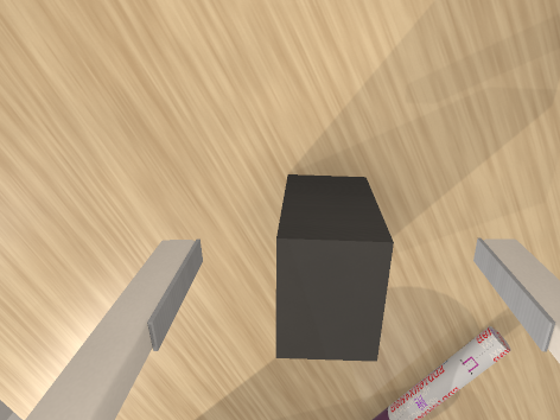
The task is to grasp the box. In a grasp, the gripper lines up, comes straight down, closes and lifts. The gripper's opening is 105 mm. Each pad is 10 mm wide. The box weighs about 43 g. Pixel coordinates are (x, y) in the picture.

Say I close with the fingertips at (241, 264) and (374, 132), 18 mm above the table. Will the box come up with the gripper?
No.
